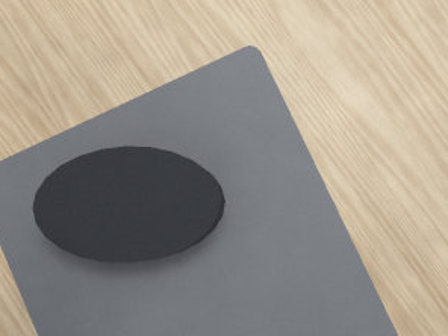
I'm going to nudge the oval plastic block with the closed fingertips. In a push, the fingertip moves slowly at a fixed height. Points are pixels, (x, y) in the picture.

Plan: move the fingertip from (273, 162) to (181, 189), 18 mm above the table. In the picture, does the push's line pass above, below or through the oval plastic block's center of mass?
Through it

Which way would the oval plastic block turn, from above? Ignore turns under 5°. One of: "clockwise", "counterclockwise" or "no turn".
no turn
